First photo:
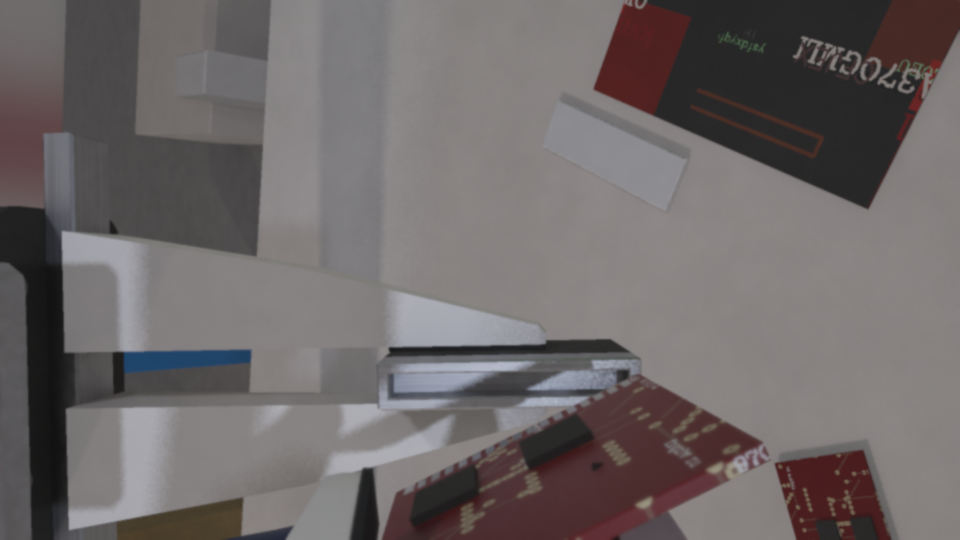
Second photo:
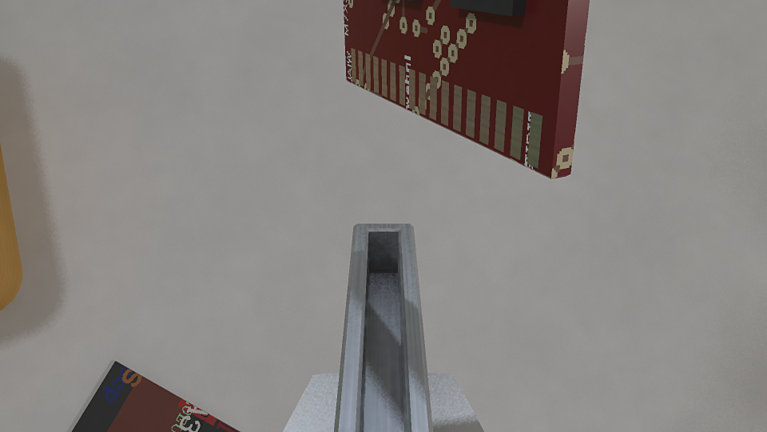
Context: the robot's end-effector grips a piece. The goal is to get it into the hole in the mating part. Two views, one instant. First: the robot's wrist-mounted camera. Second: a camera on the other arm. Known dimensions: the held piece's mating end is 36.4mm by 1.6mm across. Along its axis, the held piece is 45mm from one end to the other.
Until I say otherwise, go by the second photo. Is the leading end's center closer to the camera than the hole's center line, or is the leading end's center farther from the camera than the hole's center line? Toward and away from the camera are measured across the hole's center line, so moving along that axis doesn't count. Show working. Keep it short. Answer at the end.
Leading end at (428,116), hole at (383,314)
Gap along the axis ≈ 20.7 mm
Pushed straight in, it lands at (422,308)
Its miss has a component of 6.6 px farther from the camera
Scale that way ≈ 5.51 px/mm
Offset = 6.6 / 5.51 = 1.2 mm
Answer: Farther
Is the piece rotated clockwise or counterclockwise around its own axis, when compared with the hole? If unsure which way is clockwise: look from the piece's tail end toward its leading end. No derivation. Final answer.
Counterclockwise
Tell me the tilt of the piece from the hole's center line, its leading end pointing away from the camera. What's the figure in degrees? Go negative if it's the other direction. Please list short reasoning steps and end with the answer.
If it were straight, the piece would be seen about 73° from end-on
It's seen about 75° from end-on
Its tail end leans 75 - 73 = 2° farther from the camera, so its leading end points closer to the camera
Answer: -2
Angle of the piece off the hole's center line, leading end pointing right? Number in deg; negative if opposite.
+1
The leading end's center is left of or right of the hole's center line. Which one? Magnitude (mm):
4.1 mm right
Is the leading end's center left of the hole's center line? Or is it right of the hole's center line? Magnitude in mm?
4.1 mm right
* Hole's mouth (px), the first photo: (508,384)
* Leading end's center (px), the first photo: (520,437)
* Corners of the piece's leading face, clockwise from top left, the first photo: (396,492), (638,373), (643,383), (401,502)
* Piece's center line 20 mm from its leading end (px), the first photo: (533,475)
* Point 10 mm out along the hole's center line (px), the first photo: (510,394)
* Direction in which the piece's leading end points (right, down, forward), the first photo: [-0.02, 0.01, 1.00]
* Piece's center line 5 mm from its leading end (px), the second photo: (429,60)
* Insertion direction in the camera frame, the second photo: [0.00, 0.90, 0.43]
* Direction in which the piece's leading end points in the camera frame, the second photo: [0.02, 0.92, 0.40]
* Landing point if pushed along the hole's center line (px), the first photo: (515,409)
